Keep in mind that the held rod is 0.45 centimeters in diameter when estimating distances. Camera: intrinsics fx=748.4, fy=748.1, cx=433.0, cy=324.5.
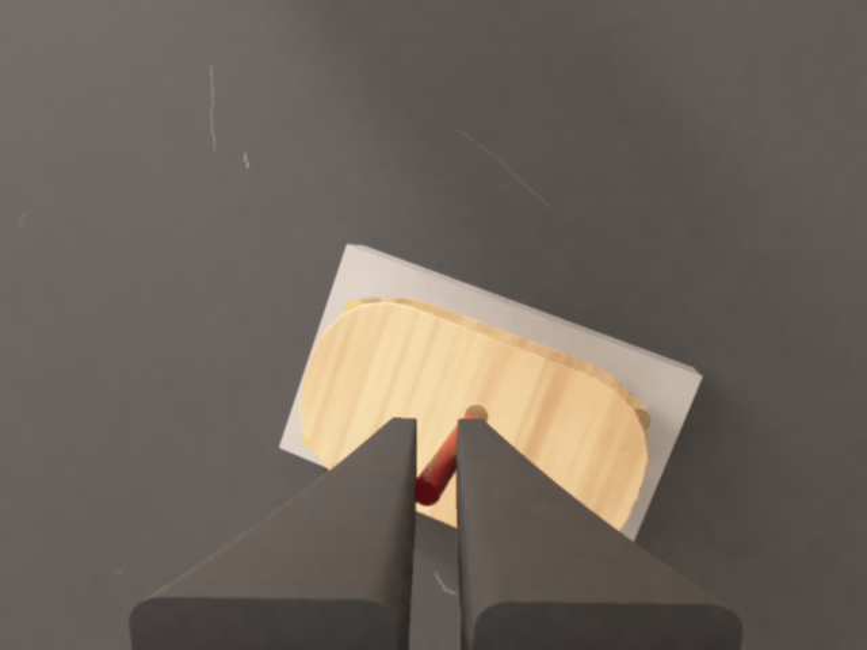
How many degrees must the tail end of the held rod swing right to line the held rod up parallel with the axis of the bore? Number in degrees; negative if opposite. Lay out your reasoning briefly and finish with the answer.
Tip at (469, 425)
30 mm back along its center line: (443, 464)
If it were straight, that would be at (443, 464)
The difference has a component of 0.6 px right
At about 6.03 px/mm, that's 0.6 / 6.03 = 0.1 mm
Its tail end leans asin(0.1 / 30) = 0° that way
So: 0
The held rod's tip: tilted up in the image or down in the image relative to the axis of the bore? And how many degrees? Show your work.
Tip at (469, 425)
30 mm back along its center line: (443, 464)
If it were straight, that would be at (443, 464)
The difference has a component of 0.0 px down in the image
At about 6.0 px/mm, that's 0.0 / 6.0 = 0.0 mm
Its tail end leans asin(0.0 / 30) = 0° that way
So: 0°
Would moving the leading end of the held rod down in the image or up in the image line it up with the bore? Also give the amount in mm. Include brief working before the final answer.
Tip at (469, 425), bore at (476, 416)
Gap along the axis ≈ 8.9 mm
Pushed straight in, it lands at (476, 416)
Its miss has a component of 0.1 px up in the image
Scale that way ≈ 4.6 px/mm
Offset = 0.1 / 4.6 = 0.0 mm
So: 0.0 mm
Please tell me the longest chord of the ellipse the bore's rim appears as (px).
24
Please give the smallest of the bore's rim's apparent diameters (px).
23
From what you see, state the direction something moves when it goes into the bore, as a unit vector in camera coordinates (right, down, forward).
[0.19, -0.08, 0.98]
